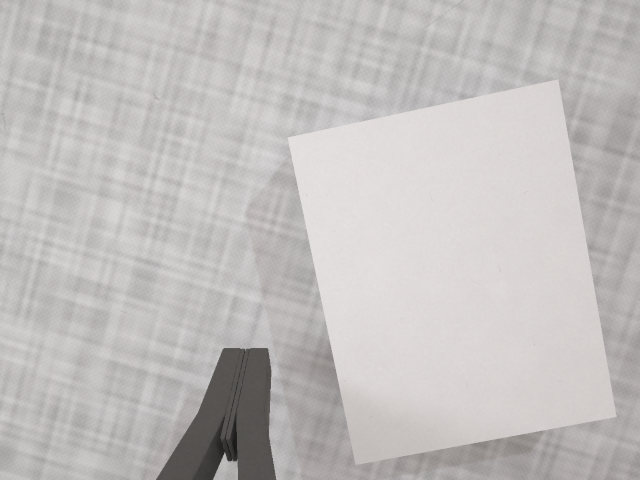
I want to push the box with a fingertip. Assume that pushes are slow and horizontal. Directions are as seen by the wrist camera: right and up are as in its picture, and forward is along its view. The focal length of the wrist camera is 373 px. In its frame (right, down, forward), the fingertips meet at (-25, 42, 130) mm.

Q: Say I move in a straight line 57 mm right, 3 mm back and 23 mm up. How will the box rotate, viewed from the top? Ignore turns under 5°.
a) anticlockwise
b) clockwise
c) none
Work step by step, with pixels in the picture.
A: The push goes from (247, 360) to (414, 294).
In the picture, it goes mostly right.
The center of mass is at (443, 274). Projected to the push's height, it's at (449, 276).
The push's line passes through the center of mass.
Pushing right, through the center of mass, slides it with almost no turn.
Answer: c

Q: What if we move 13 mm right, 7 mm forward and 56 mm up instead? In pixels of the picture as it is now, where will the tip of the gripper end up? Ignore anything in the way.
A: (287, 201)

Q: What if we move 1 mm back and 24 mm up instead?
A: (247, 293)
